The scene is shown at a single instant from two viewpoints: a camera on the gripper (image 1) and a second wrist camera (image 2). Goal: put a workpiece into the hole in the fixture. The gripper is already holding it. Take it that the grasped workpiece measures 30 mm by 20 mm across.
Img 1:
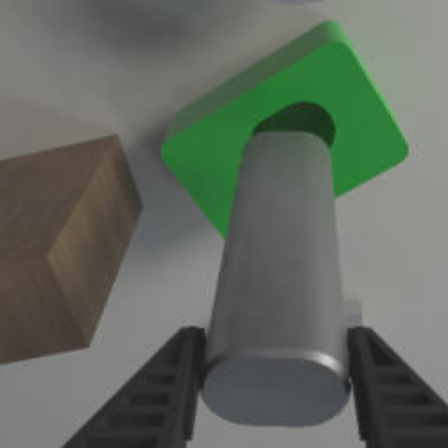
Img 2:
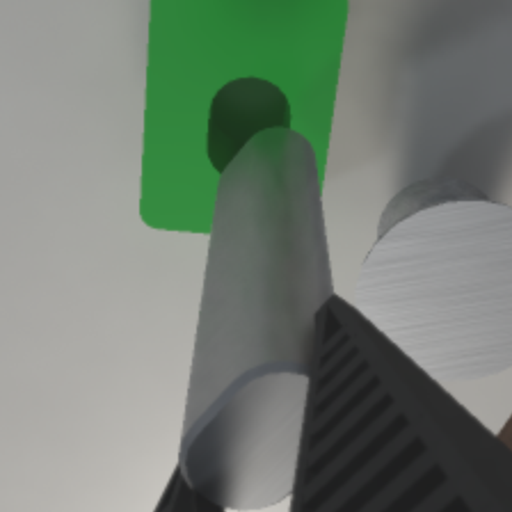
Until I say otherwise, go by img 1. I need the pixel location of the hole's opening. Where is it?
[291, 138]
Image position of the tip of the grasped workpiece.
[285, 157]
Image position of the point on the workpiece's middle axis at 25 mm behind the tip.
[284, 193]
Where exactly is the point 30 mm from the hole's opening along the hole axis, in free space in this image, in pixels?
[293, 172]
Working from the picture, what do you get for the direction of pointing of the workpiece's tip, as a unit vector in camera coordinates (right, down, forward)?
[0.03, -0.42, 0.91]
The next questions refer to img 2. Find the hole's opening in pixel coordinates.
[248, 131]
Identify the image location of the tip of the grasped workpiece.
[266, 174]
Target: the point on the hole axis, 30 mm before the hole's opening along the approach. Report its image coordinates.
[246, 174]
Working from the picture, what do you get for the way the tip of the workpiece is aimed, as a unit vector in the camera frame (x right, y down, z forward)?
[0.00, -0.34, 0.94]
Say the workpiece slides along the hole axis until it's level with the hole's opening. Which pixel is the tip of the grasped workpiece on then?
[266, 133]
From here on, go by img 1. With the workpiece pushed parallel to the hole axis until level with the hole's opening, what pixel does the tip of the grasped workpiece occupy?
[284, 126]
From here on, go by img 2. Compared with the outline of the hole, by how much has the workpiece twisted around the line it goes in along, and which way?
Clockwise, 32.3°.
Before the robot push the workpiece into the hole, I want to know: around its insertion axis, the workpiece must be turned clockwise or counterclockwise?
Counterclockwise
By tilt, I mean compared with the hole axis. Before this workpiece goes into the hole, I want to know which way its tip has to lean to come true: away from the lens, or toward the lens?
Toward the lens
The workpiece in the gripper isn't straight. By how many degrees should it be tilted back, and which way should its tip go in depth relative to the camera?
2.7°, tip toward the camera
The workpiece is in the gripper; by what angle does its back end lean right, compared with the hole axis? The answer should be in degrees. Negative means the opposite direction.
-0.3
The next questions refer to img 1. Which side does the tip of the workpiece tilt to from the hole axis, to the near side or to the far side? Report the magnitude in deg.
Near side, 1.7°
